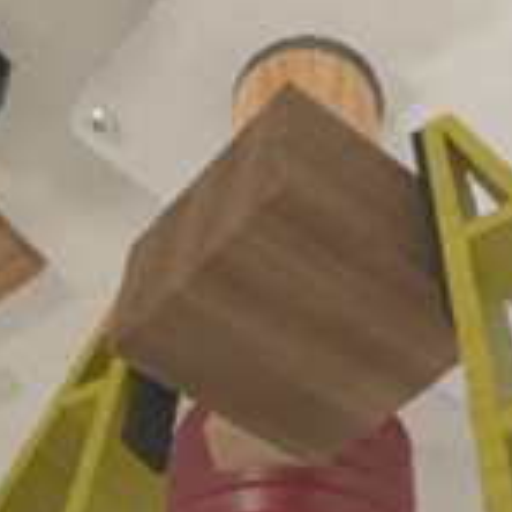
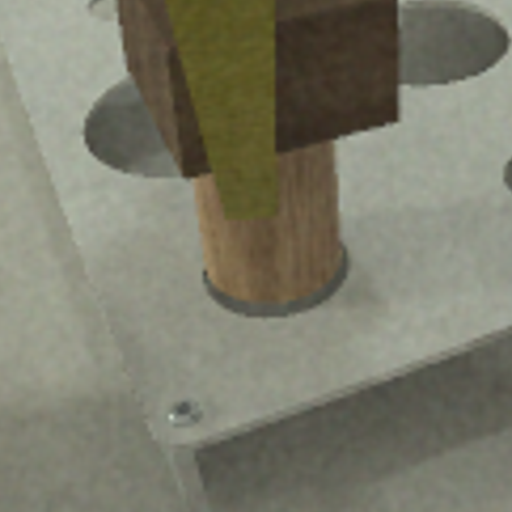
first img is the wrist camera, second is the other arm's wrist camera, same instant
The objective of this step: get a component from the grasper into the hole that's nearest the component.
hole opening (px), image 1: (308, 105)
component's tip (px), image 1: (304, 113)
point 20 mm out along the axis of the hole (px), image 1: (304, 168)
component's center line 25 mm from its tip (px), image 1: (304, 205)
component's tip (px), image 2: (273, 256)
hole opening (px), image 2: (276, 267)
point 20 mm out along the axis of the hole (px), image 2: (259, 169)
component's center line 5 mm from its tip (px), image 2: (270, 233)
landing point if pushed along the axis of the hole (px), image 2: (275, 269)
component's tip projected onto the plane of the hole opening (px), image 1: (305, 106)
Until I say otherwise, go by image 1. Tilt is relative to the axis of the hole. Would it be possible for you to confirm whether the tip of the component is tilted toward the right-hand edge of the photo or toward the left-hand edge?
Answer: It is tilted toward the left-hand edge.
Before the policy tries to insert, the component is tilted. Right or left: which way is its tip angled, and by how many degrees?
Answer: Left, 1.8 degrees
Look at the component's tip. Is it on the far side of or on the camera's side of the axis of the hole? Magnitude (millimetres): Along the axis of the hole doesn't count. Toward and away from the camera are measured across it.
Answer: 0.1 mm to the far side
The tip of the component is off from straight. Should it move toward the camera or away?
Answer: away
